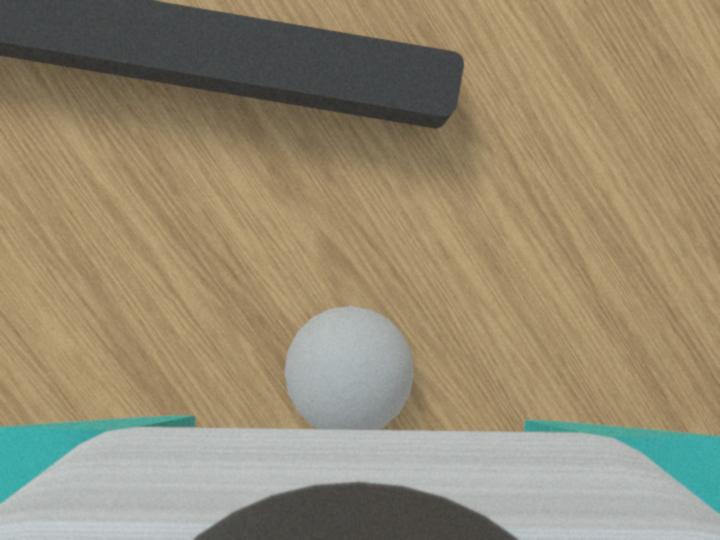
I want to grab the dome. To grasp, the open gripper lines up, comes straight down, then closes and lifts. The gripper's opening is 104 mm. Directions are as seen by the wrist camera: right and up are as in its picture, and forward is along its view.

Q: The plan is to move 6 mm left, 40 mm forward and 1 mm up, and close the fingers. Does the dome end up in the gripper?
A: No

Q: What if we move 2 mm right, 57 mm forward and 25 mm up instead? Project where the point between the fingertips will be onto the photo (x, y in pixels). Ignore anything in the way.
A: [363, 323]

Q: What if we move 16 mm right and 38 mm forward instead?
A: [399, 391]
